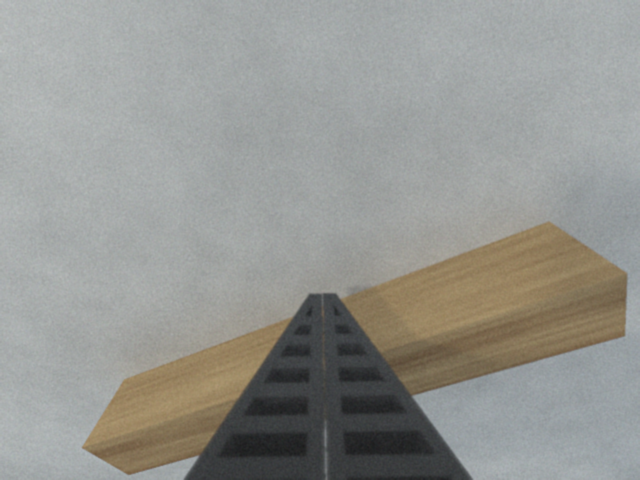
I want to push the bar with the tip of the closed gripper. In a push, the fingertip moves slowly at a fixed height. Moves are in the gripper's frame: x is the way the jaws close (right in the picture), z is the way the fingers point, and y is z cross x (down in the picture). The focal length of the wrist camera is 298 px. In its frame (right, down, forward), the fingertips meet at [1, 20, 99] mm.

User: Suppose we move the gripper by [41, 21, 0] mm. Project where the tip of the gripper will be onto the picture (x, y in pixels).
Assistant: [434, 342]

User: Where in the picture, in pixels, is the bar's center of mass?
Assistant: [314, 362]

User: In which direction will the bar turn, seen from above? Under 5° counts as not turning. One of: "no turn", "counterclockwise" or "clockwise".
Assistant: clockwise

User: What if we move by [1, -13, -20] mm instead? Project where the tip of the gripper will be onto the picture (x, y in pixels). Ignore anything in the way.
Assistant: [327, 314]

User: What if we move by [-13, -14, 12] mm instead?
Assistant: [284, 247]
